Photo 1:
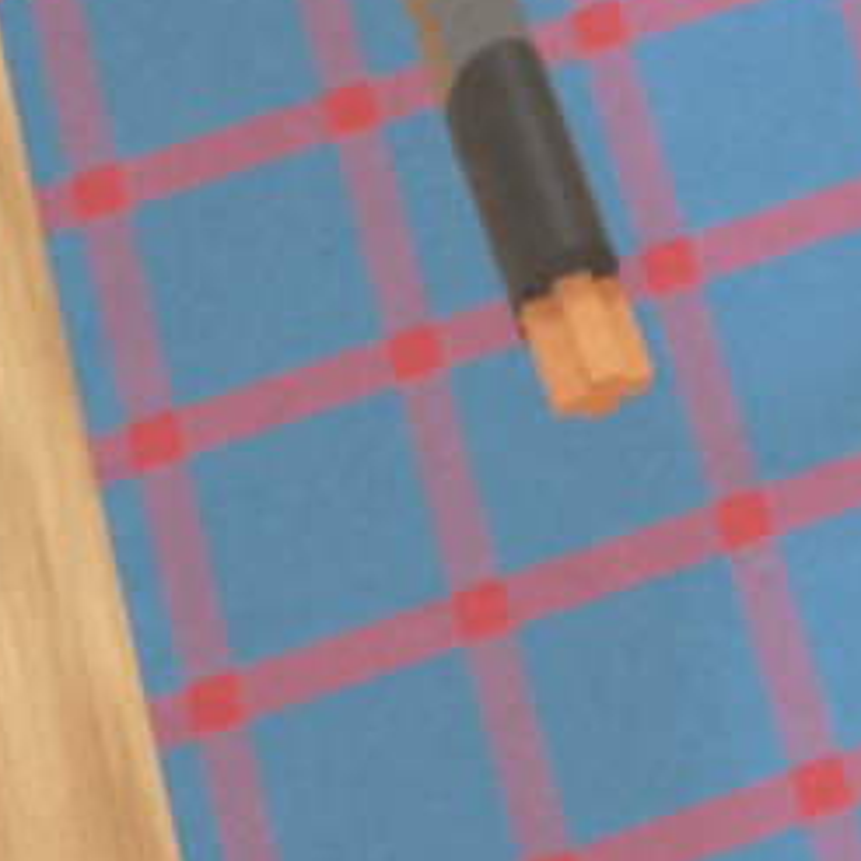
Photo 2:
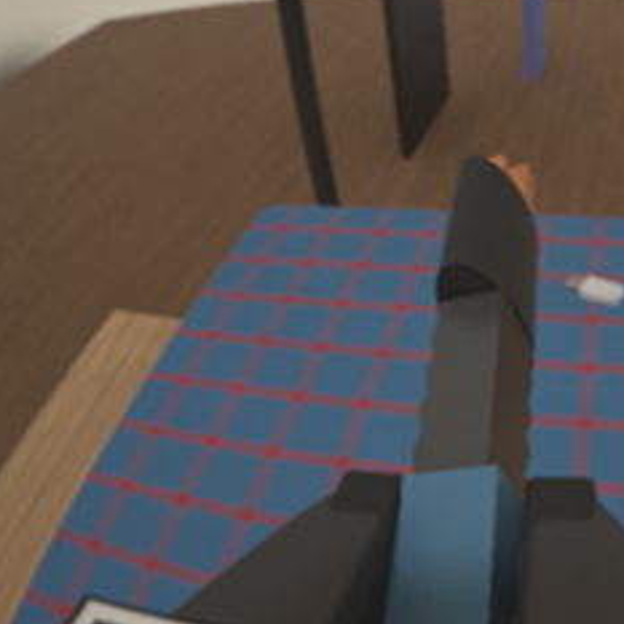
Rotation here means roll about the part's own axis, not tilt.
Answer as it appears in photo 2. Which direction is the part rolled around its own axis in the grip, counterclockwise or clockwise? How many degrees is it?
Counterclockwise, 16°
